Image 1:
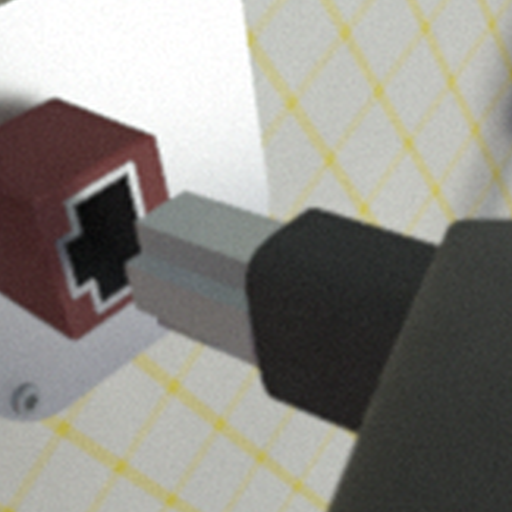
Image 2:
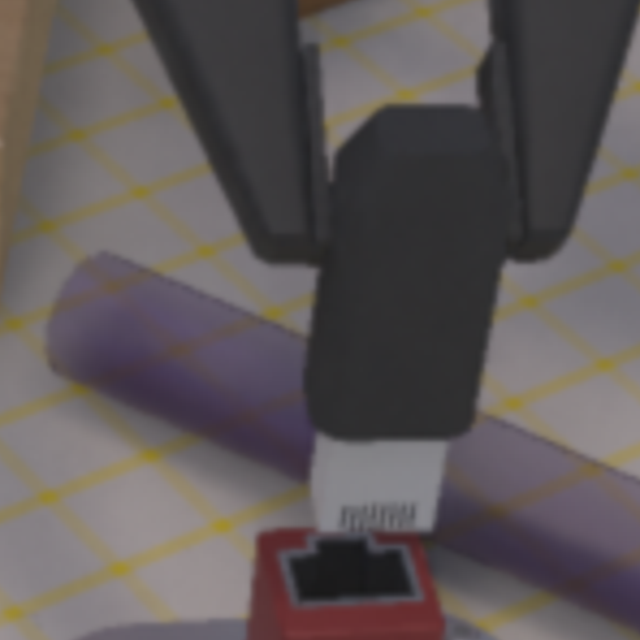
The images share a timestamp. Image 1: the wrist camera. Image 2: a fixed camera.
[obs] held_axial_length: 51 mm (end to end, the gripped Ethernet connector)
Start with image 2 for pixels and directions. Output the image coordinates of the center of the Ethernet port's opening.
(350, 575)
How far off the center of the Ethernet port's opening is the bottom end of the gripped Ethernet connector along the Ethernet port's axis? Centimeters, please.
0.92 cm
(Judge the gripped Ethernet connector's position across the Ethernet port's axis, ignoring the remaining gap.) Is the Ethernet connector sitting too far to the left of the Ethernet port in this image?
No
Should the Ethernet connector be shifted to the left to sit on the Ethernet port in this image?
Yes
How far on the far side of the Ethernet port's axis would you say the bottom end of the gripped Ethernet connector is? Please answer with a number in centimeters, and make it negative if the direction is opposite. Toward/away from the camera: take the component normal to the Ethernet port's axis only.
0.03
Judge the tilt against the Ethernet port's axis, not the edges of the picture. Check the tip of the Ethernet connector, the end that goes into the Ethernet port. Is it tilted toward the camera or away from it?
Away from it
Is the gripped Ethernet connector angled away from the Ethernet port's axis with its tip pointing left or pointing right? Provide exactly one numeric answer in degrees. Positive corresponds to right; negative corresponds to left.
-1
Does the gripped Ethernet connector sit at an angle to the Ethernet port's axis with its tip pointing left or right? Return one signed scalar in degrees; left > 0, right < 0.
1
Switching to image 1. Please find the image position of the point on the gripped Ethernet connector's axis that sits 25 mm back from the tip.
(384, 337)
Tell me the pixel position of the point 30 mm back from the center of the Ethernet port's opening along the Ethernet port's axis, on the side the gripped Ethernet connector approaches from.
(330, 346)
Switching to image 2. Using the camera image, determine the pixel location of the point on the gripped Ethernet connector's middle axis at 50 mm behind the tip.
(430, 137)
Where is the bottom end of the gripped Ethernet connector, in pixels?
(370, 508)
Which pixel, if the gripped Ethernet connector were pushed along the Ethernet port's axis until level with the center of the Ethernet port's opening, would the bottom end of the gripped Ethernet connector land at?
(361, 575)
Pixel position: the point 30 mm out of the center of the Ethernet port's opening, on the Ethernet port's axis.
(378, 348)
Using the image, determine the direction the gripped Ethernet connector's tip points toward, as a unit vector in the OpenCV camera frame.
[-0.06, 0.75, 0.66]
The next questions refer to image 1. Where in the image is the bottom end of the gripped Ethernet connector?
(168, 257)
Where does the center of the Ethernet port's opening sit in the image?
(113, 238)
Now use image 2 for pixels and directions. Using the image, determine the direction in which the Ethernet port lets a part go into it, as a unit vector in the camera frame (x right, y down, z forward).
[-0.05, 0.81, 0.59]
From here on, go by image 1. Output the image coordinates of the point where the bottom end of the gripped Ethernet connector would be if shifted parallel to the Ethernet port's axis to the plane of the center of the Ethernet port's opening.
(111, 228)
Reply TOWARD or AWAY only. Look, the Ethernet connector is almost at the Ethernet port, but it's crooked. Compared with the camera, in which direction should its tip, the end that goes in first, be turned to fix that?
AWAY
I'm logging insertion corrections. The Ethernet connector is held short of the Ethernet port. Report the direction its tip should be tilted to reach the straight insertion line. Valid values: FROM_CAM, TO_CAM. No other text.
FROM_CAM
